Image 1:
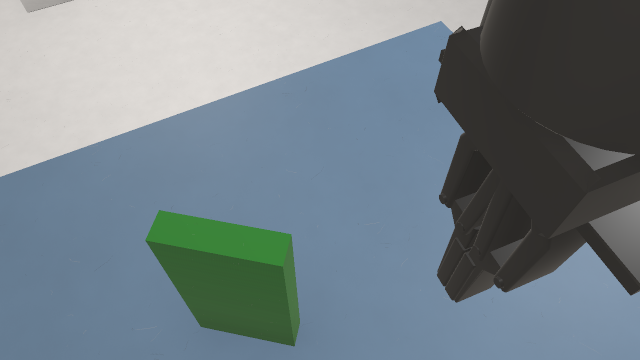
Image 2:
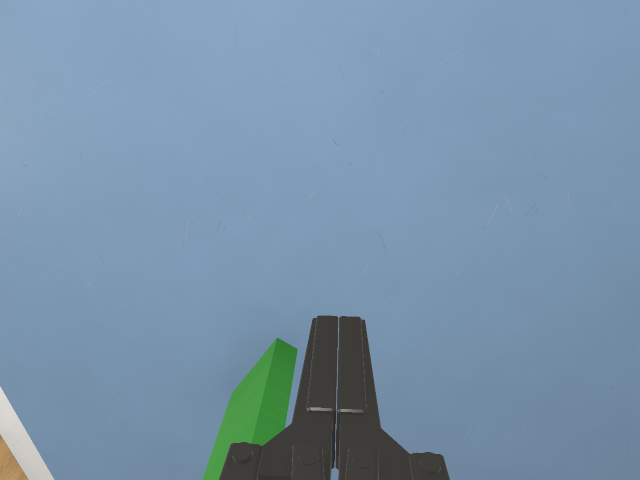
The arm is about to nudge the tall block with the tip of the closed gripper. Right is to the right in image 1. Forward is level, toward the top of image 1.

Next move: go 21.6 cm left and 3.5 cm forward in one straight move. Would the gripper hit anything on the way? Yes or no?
Yes
